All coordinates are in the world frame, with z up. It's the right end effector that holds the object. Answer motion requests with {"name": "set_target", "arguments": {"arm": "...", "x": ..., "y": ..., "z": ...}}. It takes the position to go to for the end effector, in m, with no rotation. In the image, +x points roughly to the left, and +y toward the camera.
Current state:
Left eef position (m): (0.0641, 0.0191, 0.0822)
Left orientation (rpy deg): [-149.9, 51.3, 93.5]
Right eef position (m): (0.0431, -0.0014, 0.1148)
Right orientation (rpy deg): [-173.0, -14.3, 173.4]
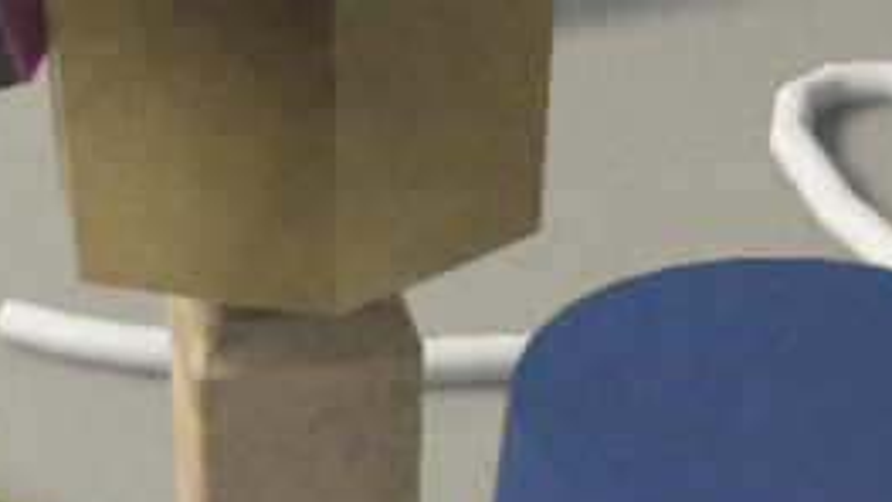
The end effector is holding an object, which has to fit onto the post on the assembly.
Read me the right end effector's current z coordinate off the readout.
0.1148
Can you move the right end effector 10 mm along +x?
{"name": "set_target", "arguments": {"arm": "right", "x": 0.0531, "y": -0.0014, "z": 0.1148}}
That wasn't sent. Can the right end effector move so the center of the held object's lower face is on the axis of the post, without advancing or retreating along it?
{"name": "set_target", "arguments": {"arm": "right", "x": 0.0431, "y": -0.0014, "z": 0.1148}}
